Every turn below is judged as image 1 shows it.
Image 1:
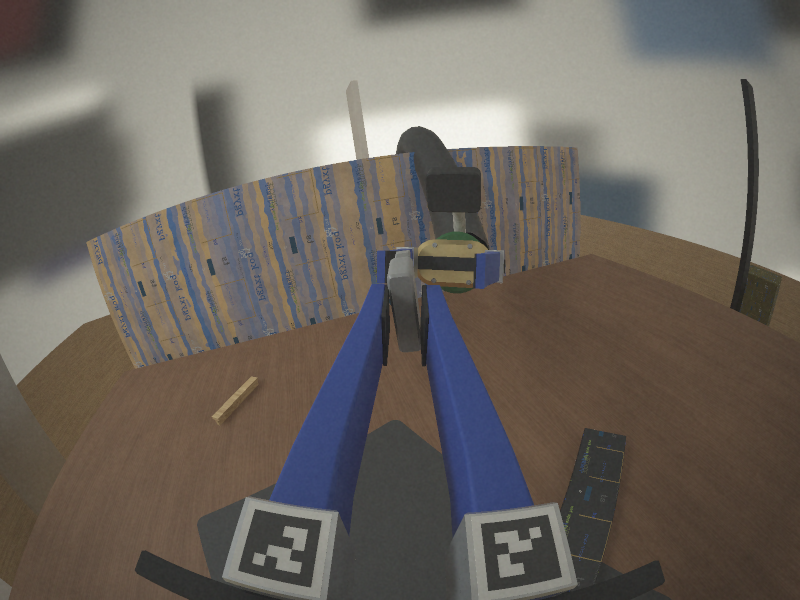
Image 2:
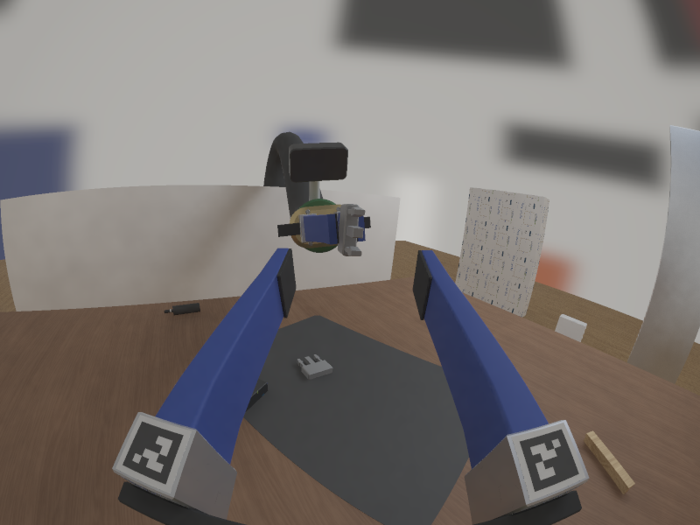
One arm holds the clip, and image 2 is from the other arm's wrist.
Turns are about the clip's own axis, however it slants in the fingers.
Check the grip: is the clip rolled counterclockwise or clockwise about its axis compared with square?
counterclockwise
